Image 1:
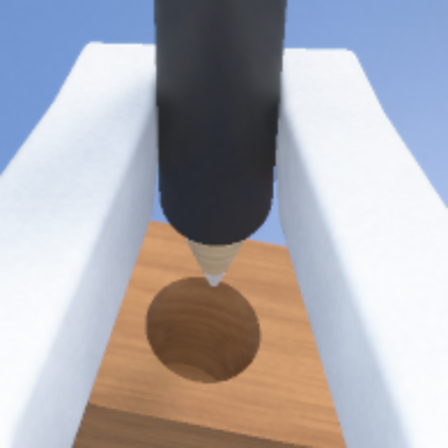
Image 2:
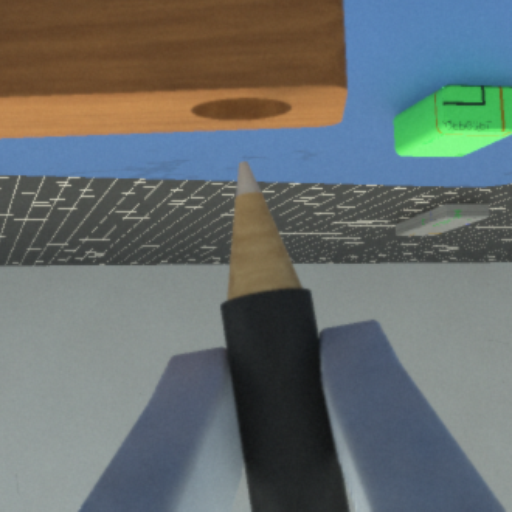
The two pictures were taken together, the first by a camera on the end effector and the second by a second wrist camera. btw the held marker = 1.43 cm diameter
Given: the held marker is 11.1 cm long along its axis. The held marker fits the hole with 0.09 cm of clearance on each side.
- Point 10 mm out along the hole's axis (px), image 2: (243, 170)

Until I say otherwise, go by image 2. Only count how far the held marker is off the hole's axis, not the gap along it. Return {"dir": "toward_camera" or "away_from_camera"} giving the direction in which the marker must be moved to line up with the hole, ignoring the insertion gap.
{"dir": "toward_camera"}

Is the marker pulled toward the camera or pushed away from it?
pushed
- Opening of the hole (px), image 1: (203, 328)
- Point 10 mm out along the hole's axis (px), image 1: (214, 287)
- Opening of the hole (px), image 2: (241, 109)
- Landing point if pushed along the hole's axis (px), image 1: (204, 315)
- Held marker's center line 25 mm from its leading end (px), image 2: (268, 315)
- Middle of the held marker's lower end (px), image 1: (214, 281)
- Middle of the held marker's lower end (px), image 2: (243, 162)

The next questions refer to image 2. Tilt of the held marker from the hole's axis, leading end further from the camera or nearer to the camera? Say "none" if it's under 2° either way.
Further

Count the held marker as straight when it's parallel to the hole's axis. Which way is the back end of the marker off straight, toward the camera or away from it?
Toward the camera, by 6°.
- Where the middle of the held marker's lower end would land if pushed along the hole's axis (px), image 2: (241, 112)
